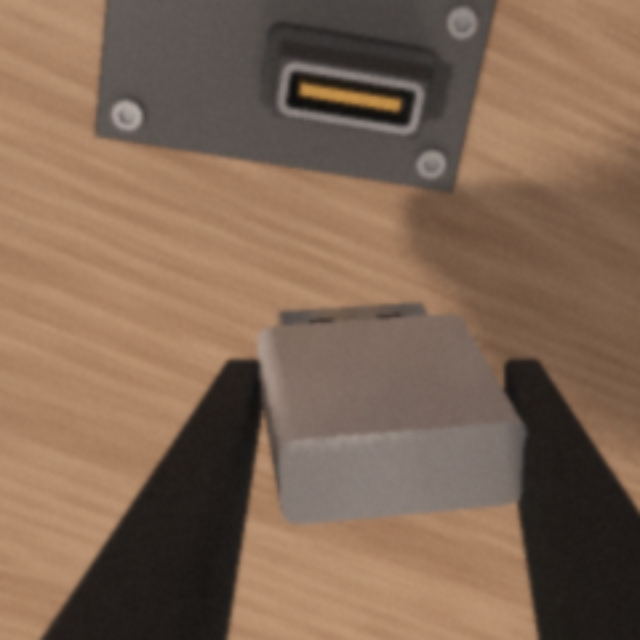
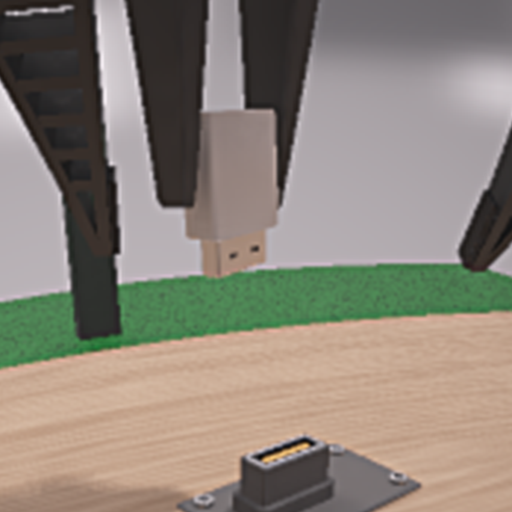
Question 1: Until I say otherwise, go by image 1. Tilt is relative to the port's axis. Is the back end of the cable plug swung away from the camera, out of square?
No

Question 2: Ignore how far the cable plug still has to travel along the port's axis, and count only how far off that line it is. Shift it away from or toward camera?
Toward

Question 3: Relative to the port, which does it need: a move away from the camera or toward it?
toward

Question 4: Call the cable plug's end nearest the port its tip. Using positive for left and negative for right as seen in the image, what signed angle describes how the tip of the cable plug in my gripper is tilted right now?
5°

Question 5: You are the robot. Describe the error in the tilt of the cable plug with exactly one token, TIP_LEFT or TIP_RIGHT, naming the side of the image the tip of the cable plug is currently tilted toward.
TIP_LEFT

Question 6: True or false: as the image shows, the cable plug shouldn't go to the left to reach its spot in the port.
True

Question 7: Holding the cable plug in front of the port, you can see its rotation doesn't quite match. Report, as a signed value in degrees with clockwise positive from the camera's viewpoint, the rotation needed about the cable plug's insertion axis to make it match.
+11 degrees

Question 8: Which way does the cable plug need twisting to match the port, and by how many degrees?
Clockwise, 11°

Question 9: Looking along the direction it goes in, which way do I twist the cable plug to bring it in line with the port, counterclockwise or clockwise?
Twist it 11° clockwise.
